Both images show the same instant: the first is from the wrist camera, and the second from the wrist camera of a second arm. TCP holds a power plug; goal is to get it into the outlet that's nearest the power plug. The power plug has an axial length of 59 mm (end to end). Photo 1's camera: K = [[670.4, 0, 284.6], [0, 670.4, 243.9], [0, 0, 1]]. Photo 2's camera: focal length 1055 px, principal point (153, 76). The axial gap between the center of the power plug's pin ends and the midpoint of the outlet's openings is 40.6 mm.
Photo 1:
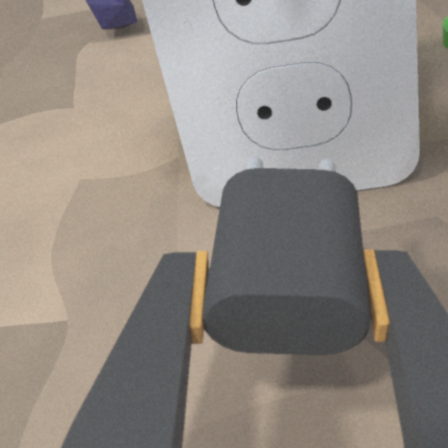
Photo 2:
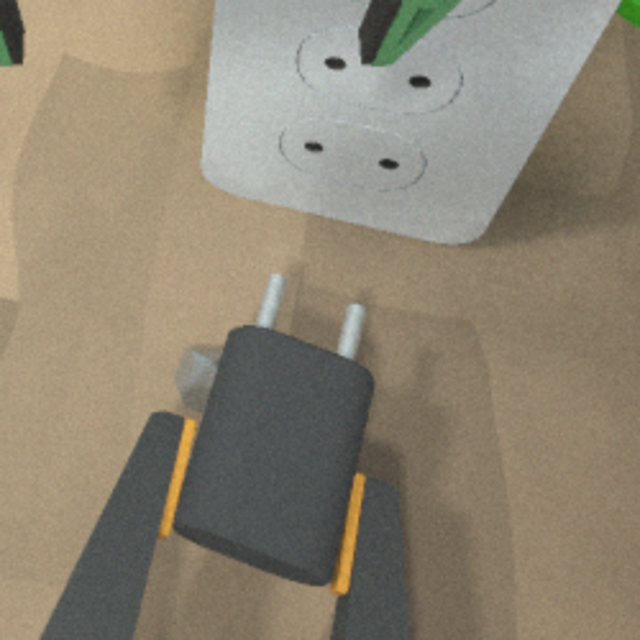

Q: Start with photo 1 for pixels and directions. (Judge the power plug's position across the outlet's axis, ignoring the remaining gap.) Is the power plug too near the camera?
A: Yes

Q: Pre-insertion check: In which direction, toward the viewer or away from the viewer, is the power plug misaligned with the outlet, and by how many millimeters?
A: Toward the viewer, 5 mm

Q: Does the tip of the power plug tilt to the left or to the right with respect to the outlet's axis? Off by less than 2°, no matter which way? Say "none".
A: Right

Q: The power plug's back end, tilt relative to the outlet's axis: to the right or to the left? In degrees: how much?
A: Left, 3°

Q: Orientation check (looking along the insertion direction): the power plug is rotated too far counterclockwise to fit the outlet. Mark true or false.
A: False

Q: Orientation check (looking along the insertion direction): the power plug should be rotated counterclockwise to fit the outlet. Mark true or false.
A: True

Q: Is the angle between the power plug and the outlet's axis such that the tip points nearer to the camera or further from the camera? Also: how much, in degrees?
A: Nearer, 1°

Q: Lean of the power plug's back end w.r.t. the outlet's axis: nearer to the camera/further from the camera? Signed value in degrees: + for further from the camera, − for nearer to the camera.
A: 1

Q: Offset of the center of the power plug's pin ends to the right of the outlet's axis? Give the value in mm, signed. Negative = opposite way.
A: -2

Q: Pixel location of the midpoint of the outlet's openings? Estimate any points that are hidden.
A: (294, 108)

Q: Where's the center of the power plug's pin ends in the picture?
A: (291, 163)

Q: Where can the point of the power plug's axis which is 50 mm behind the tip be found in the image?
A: (286, 295)

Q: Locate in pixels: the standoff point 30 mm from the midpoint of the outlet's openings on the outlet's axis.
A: (299, 157)

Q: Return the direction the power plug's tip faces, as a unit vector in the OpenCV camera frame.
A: [0.02, -0.64, 0.77]

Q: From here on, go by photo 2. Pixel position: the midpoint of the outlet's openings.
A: (351, 155)

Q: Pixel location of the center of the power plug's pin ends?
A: (318, 291)

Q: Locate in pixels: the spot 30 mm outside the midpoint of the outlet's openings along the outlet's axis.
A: (331, 261)

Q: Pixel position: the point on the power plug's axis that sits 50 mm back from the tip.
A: (260, 513)

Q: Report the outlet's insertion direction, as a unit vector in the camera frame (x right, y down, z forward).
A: [0.26, -0.79, 0.55]

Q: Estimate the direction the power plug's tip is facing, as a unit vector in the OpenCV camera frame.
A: [0.32, -0.79, 0.53]

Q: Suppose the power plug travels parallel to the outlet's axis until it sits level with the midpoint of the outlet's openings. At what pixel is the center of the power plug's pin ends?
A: (346, 143)

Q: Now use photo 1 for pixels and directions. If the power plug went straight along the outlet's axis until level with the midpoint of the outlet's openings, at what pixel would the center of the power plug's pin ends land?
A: (285, 94)

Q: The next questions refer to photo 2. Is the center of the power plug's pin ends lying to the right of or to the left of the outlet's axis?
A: Left

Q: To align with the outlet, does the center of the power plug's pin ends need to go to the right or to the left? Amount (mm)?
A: Right, 2 mm
